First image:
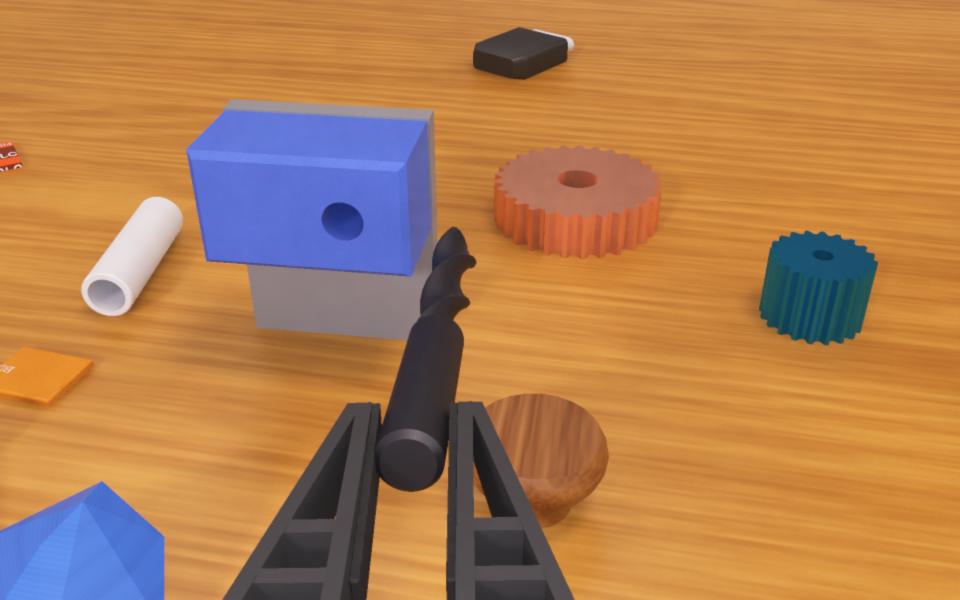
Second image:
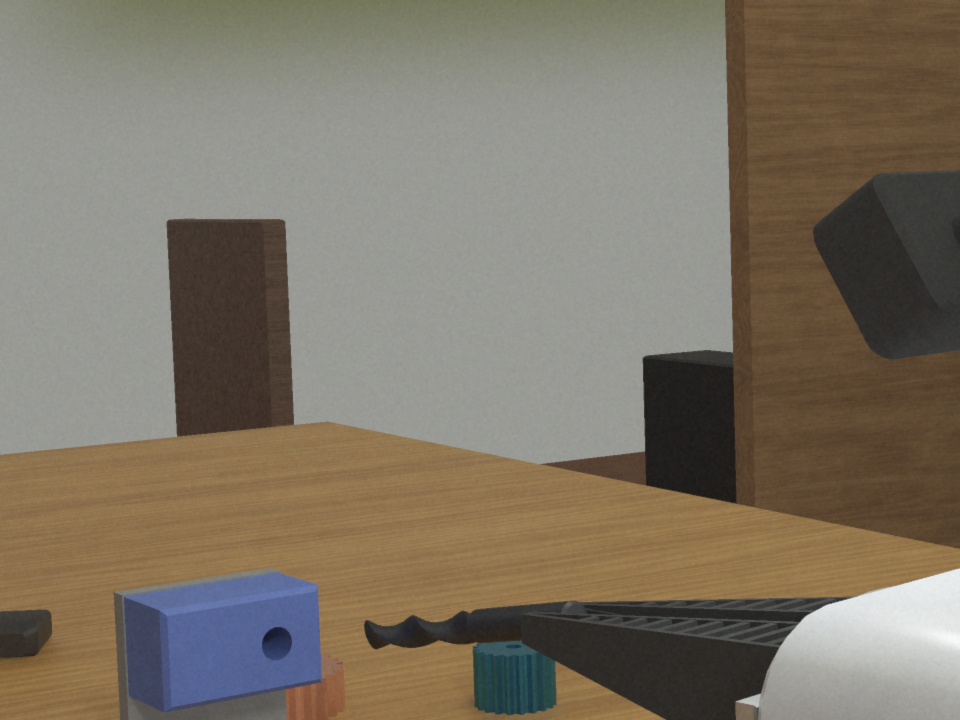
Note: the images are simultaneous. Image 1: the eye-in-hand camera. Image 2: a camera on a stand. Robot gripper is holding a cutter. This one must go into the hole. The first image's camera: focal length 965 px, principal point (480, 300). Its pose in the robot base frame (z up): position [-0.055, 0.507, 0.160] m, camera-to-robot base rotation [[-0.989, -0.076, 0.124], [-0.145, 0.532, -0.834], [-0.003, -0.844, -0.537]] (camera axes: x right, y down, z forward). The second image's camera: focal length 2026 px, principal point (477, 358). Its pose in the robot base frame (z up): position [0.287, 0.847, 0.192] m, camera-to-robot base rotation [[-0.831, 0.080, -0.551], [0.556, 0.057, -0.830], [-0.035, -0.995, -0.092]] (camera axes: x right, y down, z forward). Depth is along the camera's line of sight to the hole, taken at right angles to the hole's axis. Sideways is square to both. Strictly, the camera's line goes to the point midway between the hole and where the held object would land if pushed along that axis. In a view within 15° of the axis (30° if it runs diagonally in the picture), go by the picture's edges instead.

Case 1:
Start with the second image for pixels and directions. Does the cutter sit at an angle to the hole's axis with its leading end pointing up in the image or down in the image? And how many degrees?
Down, 13°
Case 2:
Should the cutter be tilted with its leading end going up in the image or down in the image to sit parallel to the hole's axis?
Up
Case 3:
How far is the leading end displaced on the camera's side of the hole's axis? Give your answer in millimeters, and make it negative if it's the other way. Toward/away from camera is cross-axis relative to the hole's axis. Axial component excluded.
-26.4
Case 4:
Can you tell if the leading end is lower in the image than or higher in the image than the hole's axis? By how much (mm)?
Higher, 12.0 mm
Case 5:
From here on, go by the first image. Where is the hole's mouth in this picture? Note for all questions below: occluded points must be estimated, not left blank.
(342, 221)
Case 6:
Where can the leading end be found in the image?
(457, 246)
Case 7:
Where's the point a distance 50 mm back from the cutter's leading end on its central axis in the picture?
(438, 331)
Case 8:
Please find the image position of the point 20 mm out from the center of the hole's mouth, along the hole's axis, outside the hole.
(318, 263)
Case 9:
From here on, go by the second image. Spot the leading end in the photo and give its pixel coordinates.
(371, 634)
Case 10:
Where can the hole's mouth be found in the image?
(276, 643)
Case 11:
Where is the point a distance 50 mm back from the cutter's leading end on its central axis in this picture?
(471, 626)
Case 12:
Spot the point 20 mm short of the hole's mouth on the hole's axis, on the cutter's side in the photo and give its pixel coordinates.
(309, 655)
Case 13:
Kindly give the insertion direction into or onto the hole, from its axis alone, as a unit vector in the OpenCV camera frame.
[-0.56, -0.06, 0.83]
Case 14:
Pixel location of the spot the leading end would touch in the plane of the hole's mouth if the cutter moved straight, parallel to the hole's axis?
(359, 630)
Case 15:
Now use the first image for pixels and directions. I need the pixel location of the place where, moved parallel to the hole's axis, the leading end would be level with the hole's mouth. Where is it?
(462, 231)
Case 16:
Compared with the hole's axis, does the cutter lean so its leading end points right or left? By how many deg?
0°
